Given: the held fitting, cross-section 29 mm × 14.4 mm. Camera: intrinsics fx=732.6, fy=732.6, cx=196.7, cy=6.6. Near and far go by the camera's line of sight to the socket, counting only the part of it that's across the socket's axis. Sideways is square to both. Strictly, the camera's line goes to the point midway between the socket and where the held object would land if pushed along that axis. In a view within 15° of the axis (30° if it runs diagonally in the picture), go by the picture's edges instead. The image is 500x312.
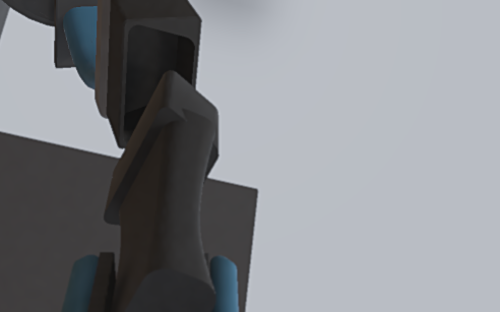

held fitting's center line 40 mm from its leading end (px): (155, 266)
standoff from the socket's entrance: 10.4 mm
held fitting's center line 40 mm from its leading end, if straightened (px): (231, 265)
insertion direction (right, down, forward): [-0.29, -0.39, 0.88]

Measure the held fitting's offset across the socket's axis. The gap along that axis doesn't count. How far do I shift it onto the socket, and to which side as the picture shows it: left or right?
2.7 mm to the right

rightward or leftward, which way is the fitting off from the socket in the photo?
leftward

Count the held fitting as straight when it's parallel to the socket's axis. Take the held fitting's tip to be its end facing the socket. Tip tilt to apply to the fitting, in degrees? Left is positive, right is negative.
+16°

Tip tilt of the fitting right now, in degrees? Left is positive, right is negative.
-16°

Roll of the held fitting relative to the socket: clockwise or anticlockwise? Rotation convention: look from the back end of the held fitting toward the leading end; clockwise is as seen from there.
clockwise

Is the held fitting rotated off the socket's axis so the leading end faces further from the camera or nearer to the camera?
further

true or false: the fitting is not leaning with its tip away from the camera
false
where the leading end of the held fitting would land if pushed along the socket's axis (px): (157, 108)
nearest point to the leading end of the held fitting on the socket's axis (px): (171, 109)
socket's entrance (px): (159, 85)

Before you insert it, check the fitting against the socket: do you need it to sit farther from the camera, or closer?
Closer

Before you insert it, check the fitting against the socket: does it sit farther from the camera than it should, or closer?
Farther
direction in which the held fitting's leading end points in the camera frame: [0.02, -0.37, 0.93]
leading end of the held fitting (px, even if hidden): (169, 133)
